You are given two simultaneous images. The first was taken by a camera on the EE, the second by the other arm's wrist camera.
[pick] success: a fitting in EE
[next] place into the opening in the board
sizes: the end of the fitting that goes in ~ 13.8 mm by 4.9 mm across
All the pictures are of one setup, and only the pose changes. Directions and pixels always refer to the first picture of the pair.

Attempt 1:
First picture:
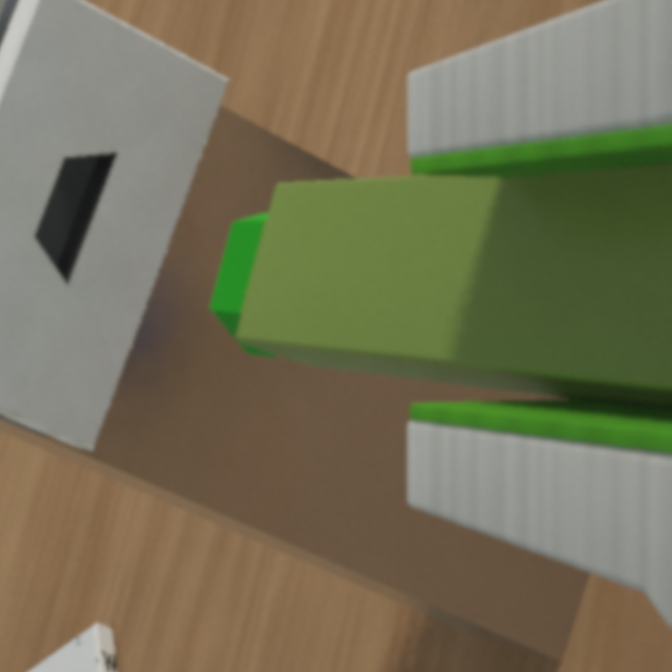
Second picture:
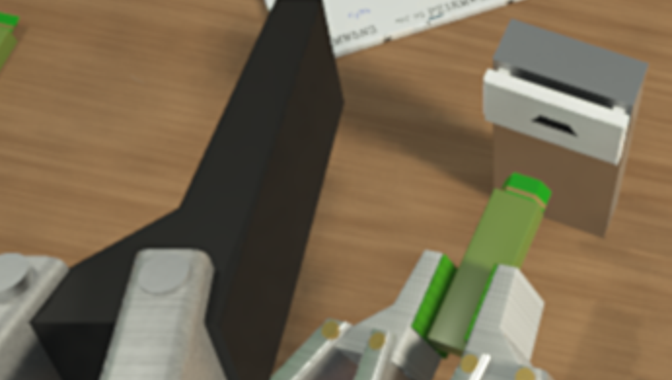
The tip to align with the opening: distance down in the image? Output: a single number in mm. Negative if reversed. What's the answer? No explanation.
-7.2
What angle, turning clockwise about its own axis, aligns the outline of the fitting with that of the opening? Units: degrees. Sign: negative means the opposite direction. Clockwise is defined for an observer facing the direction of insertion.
7
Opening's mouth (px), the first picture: [71, 207]

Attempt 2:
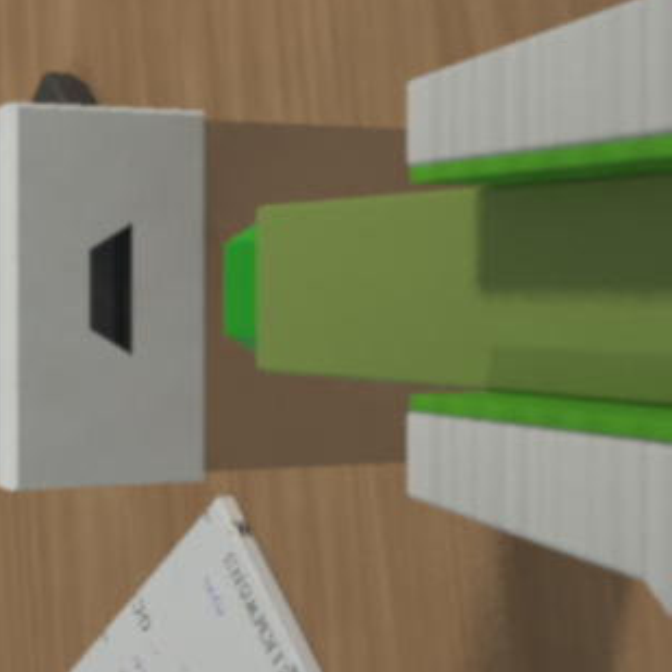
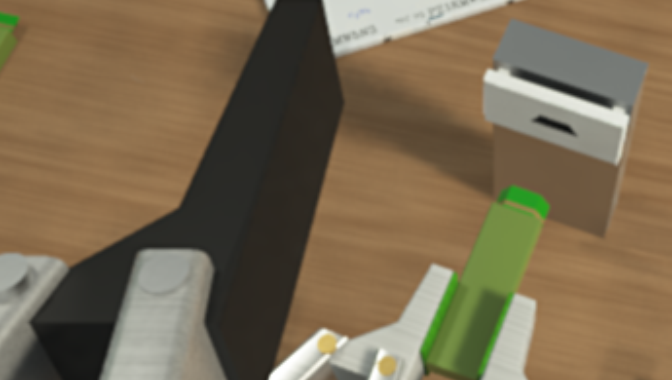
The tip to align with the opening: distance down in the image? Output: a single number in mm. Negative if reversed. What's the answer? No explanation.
0.0
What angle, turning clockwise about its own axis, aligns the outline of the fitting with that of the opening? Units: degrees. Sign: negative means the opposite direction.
0
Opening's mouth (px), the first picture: [111, 289]

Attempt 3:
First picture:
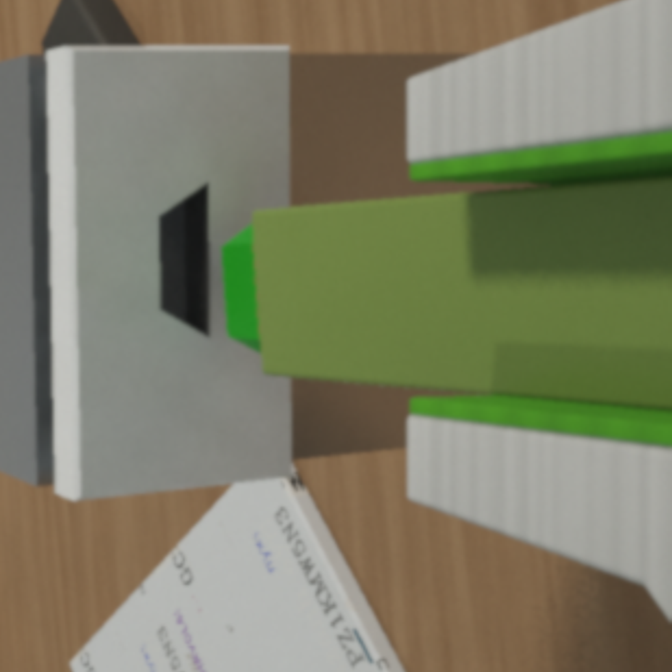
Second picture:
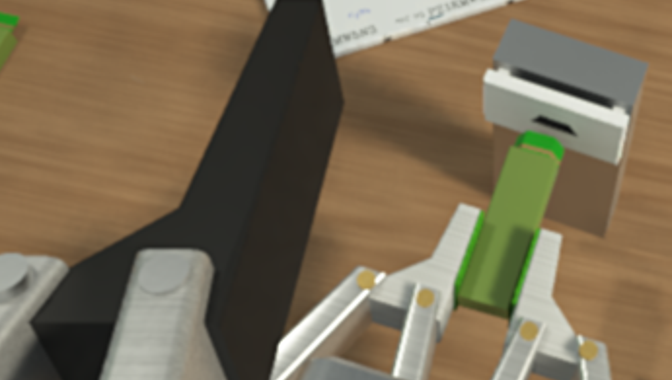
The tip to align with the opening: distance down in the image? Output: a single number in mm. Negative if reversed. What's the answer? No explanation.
-2.1
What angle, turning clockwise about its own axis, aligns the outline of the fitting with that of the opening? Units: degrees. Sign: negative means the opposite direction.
1
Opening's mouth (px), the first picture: [184, 261]
